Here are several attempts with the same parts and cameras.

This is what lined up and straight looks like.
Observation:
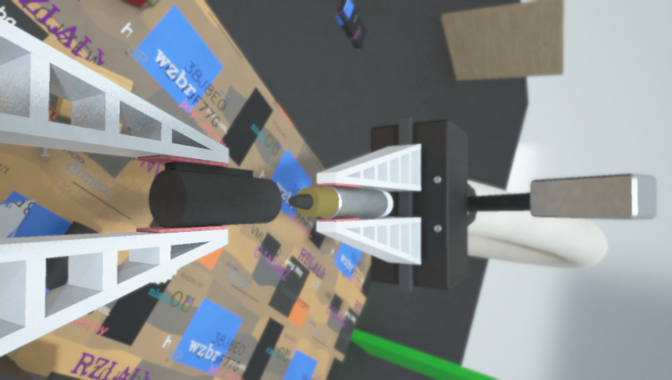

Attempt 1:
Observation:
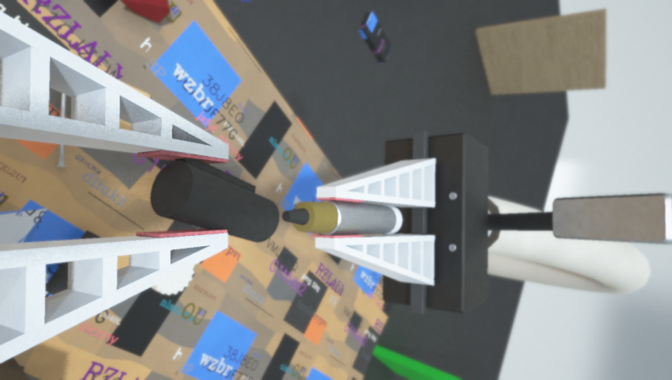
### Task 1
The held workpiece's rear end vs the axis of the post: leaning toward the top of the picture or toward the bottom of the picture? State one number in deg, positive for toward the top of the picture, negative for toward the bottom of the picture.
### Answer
12
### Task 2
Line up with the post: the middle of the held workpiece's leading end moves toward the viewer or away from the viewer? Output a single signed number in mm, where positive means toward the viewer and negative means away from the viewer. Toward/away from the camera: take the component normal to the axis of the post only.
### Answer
1.9
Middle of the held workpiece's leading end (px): (261, 220)
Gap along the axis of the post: 12.0 mm

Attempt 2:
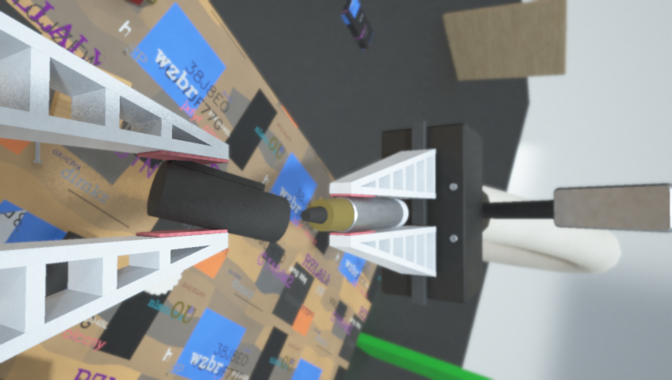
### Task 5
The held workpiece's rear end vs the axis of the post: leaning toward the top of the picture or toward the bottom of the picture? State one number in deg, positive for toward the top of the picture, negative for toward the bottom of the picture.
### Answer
15
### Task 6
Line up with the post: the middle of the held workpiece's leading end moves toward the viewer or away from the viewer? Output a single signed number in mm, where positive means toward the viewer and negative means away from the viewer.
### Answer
4.5
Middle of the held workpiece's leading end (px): (278, 219)
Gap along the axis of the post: 11.4 mm
